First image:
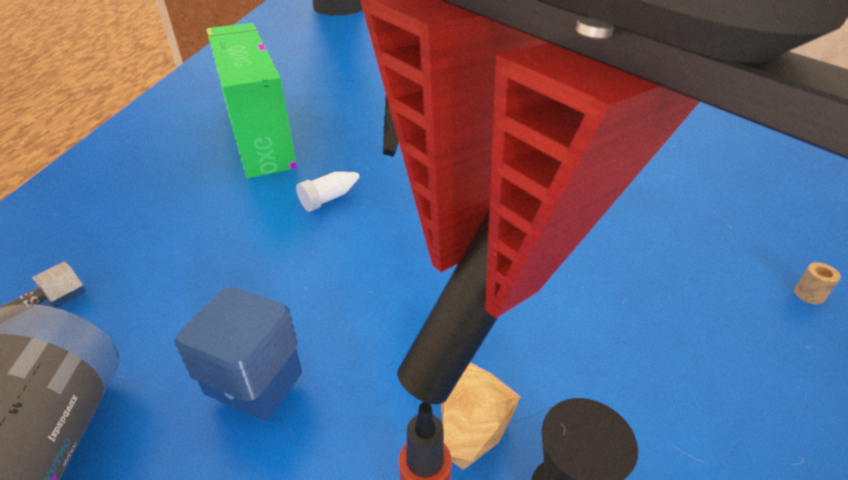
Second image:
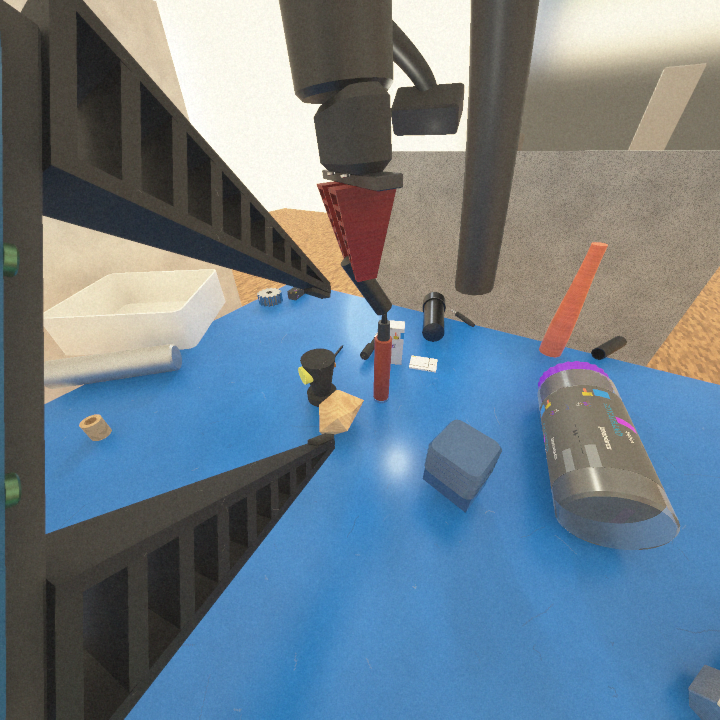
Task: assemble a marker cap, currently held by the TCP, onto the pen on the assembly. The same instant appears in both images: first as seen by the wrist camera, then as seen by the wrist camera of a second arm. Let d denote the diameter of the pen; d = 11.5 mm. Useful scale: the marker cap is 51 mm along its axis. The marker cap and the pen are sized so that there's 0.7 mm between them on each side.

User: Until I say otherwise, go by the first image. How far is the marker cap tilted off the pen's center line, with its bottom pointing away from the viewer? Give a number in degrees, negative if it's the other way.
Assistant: -19.6

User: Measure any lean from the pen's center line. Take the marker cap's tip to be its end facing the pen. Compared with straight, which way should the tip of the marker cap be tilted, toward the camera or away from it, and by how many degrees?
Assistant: Away from the camera, 19.6°

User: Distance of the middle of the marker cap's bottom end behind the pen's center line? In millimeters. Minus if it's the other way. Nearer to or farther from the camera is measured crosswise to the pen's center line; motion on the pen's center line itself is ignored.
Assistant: 4.5

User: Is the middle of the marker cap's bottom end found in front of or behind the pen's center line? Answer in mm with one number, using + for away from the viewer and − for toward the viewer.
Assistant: 4.5

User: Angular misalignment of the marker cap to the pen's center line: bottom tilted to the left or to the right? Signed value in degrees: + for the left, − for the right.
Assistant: 26.7

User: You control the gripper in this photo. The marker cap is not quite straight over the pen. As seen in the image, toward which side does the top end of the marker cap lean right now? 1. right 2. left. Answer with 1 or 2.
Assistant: 1

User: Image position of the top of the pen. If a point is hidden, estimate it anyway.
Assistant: (425, 407)

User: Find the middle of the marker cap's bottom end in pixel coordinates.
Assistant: (422, 383)

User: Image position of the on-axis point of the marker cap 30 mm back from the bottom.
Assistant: (476, 293)

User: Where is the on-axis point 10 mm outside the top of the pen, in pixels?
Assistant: (425, 385)

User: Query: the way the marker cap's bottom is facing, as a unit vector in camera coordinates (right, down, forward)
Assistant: [-0.45, 0.84, 0.31]

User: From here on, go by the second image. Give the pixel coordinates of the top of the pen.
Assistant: (384, 310)

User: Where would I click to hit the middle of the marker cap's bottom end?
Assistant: (384, 308)

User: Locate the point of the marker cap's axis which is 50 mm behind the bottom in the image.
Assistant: (350, 260)

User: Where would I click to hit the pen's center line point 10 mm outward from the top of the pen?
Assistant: (385, 299)

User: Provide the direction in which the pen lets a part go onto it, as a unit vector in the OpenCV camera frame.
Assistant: [0.01, 0.80, 0.60]

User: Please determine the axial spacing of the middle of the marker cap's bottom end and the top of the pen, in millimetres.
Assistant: 4.1 mm

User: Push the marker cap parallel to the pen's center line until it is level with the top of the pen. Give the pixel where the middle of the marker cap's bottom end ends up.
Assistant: (383, 313)

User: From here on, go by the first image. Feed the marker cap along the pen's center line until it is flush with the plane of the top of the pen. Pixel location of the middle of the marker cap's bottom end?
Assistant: (422, 392)

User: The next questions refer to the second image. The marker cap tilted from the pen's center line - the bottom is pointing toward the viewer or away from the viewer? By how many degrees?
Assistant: away, 10.4°

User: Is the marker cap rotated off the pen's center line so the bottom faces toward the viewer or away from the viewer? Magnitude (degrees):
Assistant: away, 10.4°
